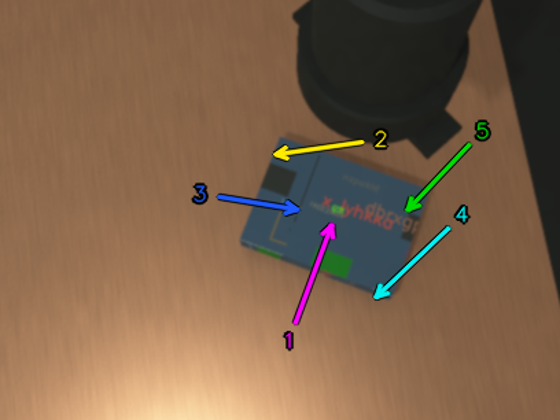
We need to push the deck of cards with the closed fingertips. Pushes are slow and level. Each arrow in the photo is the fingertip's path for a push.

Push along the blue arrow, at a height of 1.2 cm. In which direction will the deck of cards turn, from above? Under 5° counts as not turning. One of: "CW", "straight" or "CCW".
straight
